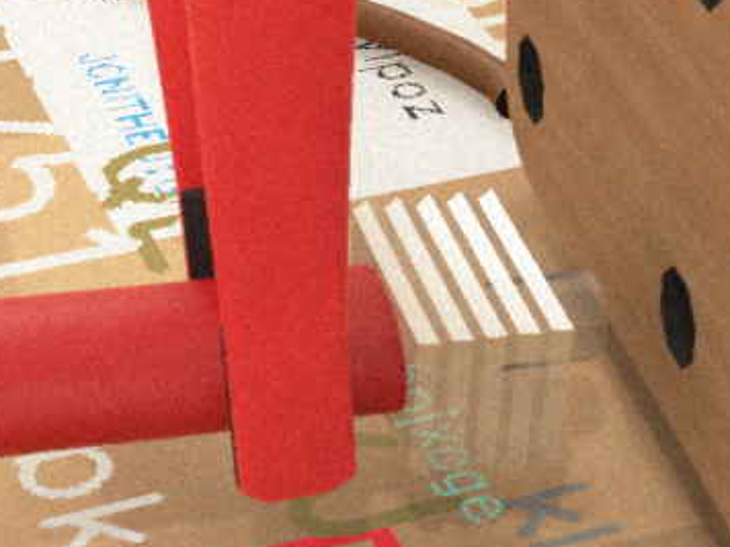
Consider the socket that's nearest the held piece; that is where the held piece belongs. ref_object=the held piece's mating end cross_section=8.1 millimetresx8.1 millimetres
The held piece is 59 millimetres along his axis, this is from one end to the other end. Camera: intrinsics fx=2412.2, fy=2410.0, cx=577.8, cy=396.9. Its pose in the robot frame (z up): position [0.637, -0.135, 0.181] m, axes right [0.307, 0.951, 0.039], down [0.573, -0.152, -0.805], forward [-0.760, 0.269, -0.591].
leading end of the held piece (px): (592, 315)
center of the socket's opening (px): (677, 317)
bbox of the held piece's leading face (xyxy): [577, 273, 607, 357]
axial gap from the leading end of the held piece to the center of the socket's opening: 7.0 mm
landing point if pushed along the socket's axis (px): (662, 304)
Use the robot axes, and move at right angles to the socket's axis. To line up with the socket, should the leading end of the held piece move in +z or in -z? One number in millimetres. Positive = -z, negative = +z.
-1.2
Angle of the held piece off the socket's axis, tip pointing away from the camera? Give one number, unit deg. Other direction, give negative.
3
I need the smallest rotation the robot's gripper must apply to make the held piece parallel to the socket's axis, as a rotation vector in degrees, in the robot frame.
[4, 0, -1]
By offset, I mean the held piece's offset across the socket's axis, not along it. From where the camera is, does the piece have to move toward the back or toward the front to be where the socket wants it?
front
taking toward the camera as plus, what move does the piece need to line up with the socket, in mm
+4.0 mm
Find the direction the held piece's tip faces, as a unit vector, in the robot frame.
[-0.02, 1.00, -0.07]
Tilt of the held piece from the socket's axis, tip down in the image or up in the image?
down
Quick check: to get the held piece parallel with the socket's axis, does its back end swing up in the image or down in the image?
down
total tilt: 4 deg
